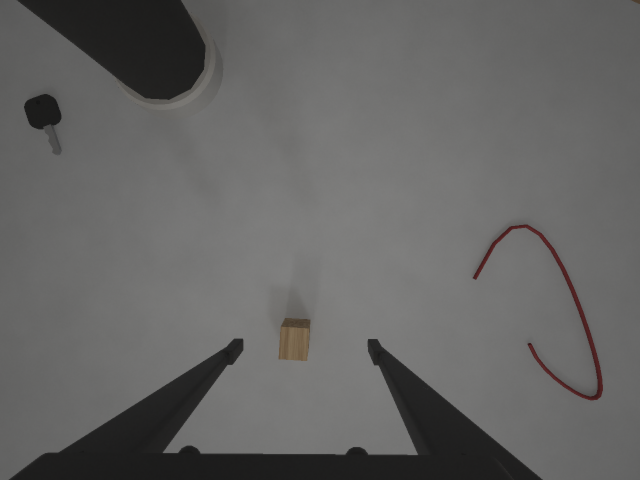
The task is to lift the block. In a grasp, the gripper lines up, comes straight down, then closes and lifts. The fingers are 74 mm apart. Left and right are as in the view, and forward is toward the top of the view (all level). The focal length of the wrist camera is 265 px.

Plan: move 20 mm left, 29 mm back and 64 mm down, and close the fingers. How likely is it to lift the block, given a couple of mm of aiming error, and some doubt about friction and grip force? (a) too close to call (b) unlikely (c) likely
c

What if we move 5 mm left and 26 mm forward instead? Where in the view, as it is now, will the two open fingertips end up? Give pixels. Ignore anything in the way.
(234, 300) and (358, 301)

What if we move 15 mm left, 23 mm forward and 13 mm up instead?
(209, 310) and (343, 311)

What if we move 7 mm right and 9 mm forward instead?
(256, 328) and (380, 329)

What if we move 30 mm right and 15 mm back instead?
(293, 370) and (418, 370)
